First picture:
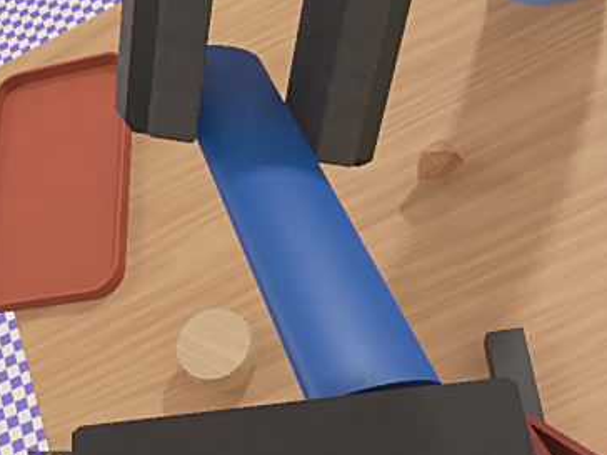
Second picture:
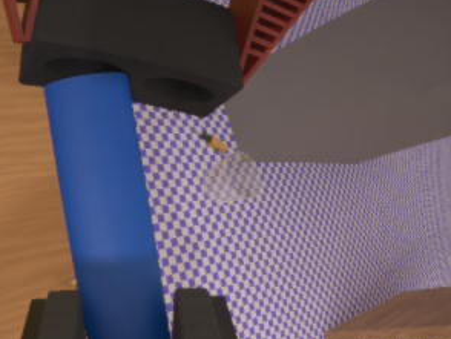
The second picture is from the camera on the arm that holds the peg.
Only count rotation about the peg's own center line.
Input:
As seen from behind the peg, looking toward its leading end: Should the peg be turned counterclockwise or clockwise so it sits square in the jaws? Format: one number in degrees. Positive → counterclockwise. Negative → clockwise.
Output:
6
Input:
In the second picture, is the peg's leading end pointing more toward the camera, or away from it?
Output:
Away
